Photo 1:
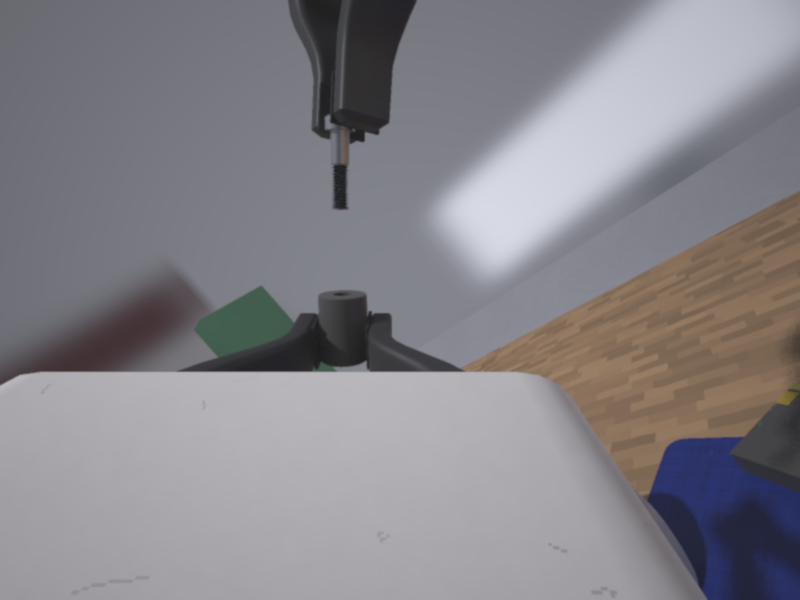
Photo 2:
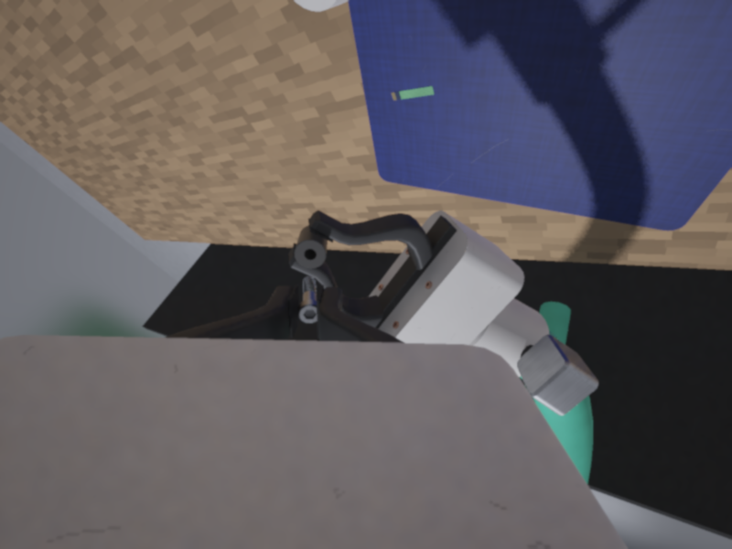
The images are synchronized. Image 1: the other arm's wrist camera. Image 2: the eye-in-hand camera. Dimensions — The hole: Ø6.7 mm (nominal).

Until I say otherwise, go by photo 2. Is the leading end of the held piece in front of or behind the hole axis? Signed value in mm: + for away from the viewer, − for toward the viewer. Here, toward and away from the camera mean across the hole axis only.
0.3
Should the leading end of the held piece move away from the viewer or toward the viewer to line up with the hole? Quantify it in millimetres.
Toward, 0.3 mm
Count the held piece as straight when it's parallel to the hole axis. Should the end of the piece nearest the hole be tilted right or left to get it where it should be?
right
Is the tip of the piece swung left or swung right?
It's swung left.
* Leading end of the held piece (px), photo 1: (340, 209)
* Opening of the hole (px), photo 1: (342, 294)
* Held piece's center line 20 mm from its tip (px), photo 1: (340, 144)
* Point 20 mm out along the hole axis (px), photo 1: (340, 236)
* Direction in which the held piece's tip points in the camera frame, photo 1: [-0.04, 0.96, 0.28]
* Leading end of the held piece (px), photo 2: (309, 281)
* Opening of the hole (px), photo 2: (310, 254)
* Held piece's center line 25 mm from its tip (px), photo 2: (309, 310)
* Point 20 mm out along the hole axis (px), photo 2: (306, 271)
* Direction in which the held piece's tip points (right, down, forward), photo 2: [-0.15, -0.47, 0.87]
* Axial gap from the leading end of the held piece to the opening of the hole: 29.0 mm
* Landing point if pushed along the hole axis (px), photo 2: (313, 255)
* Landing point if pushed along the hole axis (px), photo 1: (343, 295)
